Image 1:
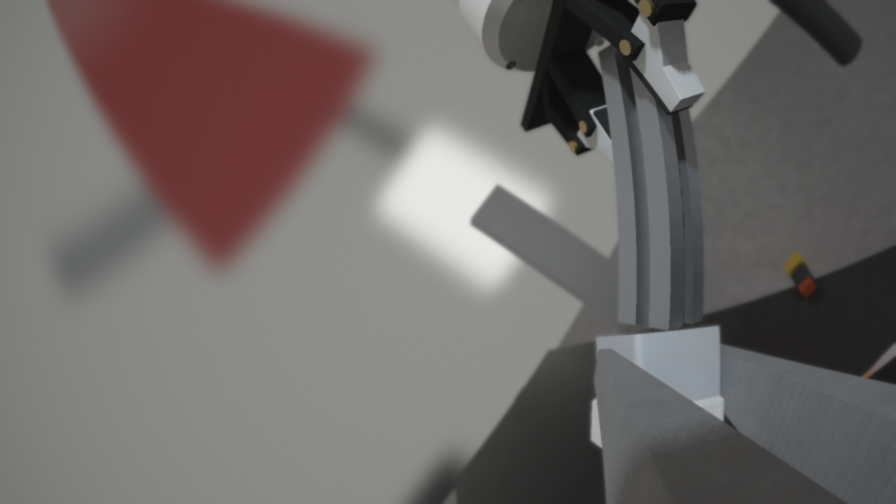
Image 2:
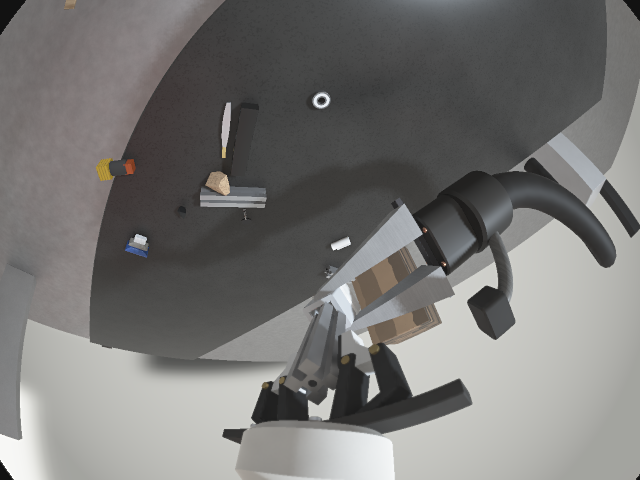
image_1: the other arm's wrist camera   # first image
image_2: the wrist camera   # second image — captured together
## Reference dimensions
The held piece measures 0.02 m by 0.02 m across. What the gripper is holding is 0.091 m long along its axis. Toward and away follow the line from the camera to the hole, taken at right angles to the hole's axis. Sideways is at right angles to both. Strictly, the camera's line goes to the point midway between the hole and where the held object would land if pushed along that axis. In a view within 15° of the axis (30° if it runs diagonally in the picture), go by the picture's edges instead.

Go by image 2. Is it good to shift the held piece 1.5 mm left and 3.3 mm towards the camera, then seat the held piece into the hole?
Not yet. That move goes the wrong way. Tilt the held piece's rear end 7 degrees left and 12 degrees away from the camera, pivoting on its tip. Roll it 22 degrees clockwise, as seen from its rear end. Shift the held piece 1.5 mm left and 3.3 mm away from the camera. Then push it straight in.
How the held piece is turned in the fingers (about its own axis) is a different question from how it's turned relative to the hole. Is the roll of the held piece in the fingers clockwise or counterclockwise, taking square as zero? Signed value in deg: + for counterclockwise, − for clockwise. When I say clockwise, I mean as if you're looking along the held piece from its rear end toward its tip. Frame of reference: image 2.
22
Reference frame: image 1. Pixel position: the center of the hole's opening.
[655, 332]
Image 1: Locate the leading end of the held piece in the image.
[661, 321]
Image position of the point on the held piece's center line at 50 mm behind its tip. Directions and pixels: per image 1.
[656, 161]
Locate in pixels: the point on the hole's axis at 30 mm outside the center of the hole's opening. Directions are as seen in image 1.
[647, 241]
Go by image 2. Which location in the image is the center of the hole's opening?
[326, 317]
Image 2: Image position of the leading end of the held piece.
[328, 317]
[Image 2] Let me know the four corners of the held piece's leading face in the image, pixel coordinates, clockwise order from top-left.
[325, 301], [346, 315], [331, 333], [311, 319]
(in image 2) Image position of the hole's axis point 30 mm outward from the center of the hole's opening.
[314, 335]
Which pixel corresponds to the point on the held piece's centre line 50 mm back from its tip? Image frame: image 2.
[321, 345]
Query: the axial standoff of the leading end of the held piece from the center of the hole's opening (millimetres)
3.3 mm
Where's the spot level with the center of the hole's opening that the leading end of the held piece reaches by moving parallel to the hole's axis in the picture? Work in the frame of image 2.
[329, 315]
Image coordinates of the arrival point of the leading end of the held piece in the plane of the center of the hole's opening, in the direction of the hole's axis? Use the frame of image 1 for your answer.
[661, 331]
